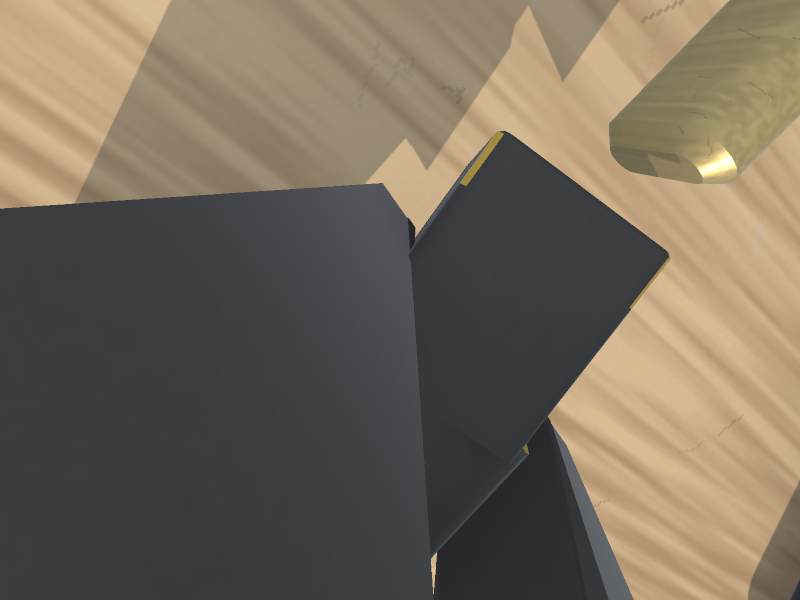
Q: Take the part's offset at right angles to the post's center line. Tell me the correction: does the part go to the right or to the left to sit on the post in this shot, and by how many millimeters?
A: To the right, 4.2 millimeters

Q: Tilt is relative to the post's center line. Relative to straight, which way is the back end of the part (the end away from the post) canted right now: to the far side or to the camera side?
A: Far side

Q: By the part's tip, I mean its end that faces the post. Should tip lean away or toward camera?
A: away

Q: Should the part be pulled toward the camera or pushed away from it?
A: pushed

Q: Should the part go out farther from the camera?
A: Yes

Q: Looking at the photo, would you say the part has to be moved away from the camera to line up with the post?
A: Yes

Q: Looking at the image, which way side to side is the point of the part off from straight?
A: Left

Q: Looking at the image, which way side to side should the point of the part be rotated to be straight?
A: Right

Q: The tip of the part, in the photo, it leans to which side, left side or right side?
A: left
